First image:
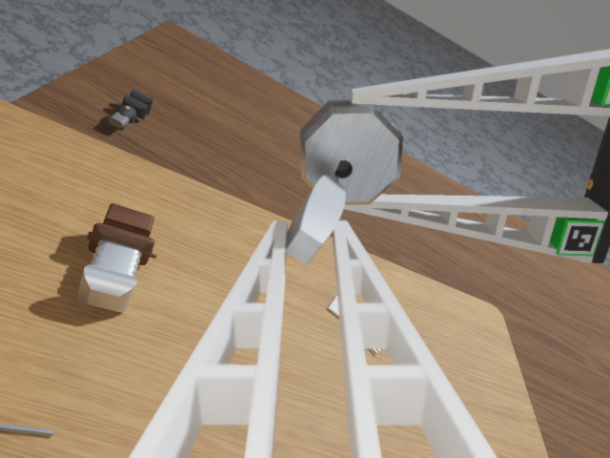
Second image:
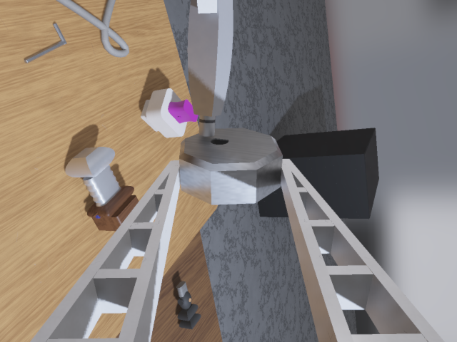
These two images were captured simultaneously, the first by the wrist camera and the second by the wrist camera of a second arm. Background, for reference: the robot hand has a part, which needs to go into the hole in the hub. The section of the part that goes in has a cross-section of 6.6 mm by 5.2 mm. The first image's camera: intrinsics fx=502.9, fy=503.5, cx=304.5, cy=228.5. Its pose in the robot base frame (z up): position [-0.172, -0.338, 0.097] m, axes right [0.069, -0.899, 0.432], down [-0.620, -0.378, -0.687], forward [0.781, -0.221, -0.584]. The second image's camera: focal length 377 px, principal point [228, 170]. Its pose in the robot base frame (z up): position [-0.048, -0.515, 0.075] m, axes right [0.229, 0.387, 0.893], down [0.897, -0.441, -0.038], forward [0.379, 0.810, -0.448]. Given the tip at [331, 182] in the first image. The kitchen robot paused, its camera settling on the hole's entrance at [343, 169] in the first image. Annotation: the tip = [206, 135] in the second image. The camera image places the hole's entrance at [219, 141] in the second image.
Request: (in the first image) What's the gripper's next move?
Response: Tilt the part's rear end 9 degrees right and 6 degrees farther from the camera, pivoting on its tip. Roll it 10 degrees counterclockwise, as seen from its rear end. Move the part 6 mm right and 4 mm closer to the camera. Then guide it straight in.
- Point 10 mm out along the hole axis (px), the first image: [345, 178]
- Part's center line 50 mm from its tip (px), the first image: [311, 228]
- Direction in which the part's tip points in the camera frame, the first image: [0.17, -0.36, 0.92]
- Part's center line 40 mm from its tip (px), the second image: [210, 33]
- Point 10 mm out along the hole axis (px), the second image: [219, 117]
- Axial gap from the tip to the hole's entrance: 1 mm
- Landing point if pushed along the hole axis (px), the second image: [206, 137]
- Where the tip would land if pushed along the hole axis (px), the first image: [331, 181]
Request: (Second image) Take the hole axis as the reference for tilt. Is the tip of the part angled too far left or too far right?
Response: Too far left
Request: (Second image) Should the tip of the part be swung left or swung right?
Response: It should be swung right.
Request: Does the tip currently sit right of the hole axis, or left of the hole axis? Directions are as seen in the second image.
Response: Left
